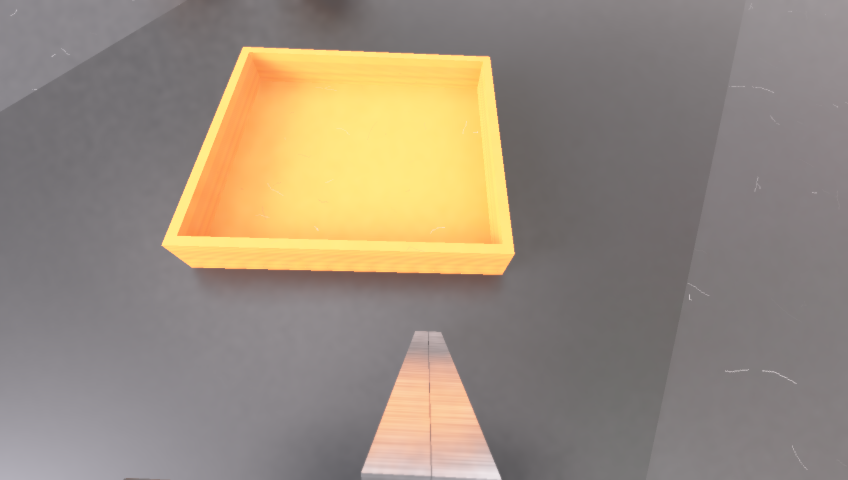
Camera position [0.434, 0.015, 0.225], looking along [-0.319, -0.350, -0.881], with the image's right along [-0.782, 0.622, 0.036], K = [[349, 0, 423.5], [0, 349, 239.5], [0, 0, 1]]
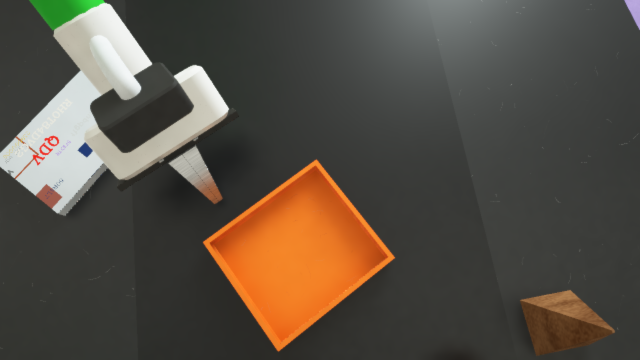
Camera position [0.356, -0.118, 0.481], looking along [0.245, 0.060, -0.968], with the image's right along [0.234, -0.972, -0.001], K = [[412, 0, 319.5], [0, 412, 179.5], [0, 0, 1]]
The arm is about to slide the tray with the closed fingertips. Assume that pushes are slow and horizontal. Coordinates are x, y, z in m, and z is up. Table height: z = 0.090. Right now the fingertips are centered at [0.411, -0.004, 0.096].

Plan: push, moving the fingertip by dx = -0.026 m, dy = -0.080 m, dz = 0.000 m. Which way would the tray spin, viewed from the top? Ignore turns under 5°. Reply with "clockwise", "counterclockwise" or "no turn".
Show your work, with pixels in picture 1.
The push goes from [427, 336] to [364, 166].
In picture 1, it goes mostly up.
The center of mass is at [360, 155].
The push's line passes through the center of mass.
Pushing up, through the center of mass, slides it with almost no turn.
Answer: no turn
